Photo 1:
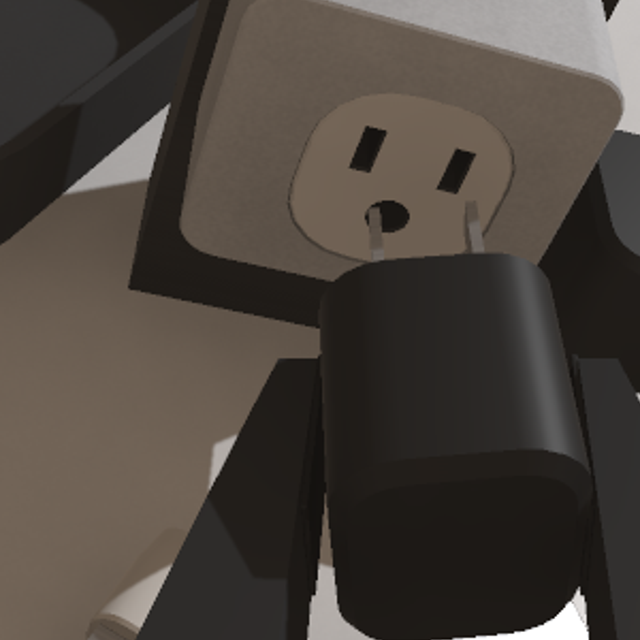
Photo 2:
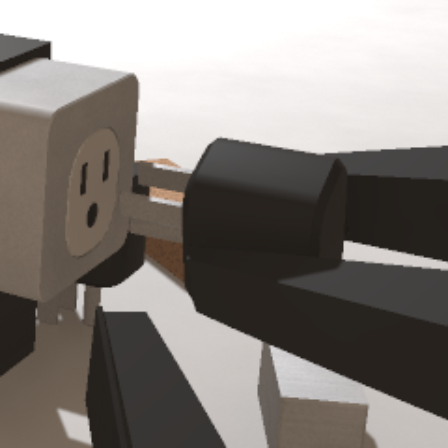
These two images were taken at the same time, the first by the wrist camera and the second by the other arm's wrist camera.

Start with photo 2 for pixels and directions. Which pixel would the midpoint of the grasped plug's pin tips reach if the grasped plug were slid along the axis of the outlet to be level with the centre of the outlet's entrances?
(99, 197)
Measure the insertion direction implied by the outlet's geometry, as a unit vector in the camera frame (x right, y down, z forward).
[-0.84, -0.18, 0.52]
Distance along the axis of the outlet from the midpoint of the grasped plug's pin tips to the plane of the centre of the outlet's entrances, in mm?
8 mm
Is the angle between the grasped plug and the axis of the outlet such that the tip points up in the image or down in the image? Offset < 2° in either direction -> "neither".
neither
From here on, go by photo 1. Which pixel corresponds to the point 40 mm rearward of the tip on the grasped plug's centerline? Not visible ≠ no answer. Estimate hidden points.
(453, 499)
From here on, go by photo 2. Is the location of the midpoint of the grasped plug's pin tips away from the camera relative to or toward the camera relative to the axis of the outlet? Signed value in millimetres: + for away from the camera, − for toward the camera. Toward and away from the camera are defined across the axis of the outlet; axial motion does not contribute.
+5
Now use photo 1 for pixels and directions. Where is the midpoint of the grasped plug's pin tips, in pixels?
(422, 246)
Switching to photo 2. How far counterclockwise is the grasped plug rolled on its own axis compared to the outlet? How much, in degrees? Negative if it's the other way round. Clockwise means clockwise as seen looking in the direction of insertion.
+20
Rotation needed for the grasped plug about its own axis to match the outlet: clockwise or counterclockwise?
Clockwise
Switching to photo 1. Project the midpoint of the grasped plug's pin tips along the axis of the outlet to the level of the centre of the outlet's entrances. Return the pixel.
(421, 206)
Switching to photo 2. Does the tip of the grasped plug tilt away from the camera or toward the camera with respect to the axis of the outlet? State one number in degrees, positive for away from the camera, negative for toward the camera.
-4
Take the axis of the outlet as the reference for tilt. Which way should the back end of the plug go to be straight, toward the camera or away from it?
Toward the camera, by 4°.
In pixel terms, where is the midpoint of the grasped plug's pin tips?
(130, 204)
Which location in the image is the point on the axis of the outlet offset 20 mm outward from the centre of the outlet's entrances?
(170, 209)
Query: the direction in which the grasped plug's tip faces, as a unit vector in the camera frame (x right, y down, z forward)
[-0.87, -0.16, 0.46]
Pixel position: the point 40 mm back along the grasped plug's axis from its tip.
(295, 236)
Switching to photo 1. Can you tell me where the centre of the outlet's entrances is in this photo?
(400, 187)
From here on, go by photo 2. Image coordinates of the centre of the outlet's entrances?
(93, 192)
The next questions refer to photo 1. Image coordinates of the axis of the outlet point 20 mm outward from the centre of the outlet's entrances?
(402, 292)
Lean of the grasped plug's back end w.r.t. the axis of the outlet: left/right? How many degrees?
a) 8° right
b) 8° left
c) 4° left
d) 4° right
d
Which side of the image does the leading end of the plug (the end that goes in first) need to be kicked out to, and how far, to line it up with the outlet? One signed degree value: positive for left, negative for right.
-4°
